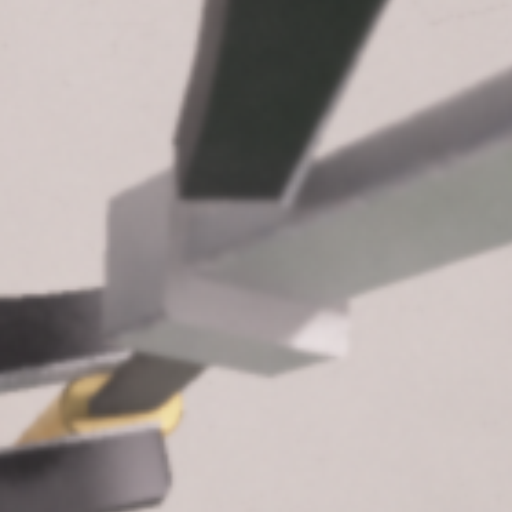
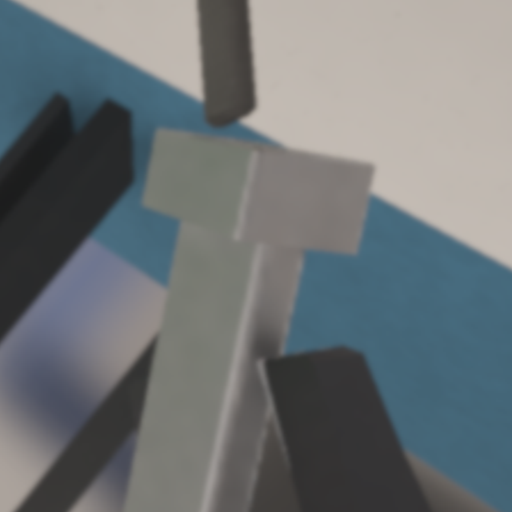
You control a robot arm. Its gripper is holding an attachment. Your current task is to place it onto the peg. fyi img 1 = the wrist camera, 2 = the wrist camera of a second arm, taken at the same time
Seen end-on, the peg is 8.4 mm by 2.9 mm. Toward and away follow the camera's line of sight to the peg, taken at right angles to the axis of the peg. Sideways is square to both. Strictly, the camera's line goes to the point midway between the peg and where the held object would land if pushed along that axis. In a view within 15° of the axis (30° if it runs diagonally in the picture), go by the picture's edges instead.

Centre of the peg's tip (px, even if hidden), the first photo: (230, 304)
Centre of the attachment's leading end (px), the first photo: (192, 289)
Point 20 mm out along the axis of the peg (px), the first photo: (344, 196)
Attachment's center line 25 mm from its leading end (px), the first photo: (432, 193)
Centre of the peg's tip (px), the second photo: (230, 121)
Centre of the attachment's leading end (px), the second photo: (257, 144)
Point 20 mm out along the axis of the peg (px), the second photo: (244, 316)
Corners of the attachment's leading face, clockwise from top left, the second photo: (153, 127), (257, 142), (381, 164), (257, 147)
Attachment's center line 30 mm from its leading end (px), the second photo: (197, 433)
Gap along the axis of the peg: 0.33 cm
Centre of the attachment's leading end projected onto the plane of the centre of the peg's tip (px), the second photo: (255, 111)
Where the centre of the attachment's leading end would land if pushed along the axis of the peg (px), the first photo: (177, 305)

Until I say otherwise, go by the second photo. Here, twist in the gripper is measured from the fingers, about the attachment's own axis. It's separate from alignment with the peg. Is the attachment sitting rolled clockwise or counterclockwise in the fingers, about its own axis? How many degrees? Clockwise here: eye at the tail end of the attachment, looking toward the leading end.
Clockwise, 4°

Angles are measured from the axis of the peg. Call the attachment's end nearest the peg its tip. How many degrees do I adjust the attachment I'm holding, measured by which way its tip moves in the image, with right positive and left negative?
-14°

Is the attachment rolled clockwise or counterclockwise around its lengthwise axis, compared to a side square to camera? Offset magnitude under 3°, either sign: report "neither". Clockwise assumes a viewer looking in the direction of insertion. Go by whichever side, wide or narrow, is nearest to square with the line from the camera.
Clockwise

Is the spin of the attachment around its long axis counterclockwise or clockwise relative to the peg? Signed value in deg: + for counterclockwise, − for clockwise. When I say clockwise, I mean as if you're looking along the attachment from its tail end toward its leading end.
-11

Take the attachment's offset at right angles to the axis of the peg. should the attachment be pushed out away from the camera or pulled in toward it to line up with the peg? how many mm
pushed out away from the camera, 4.2 mm

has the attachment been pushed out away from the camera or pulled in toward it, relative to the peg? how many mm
pulled in toward the camera, 4.2 mm

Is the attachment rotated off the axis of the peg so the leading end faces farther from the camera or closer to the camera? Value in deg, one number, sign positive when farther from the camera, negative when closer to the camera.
-11

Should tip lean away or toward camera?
away

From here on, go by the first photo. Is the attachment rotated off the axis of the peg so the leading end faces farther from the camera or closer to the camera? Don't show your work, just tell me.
Closer

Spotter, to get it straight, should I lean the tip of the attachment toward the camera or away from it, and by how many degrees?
Away from the camera, 7°

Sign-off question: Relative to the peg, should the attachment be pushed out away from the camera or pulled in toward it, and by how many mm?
Out away from the camera, 3.6 mm
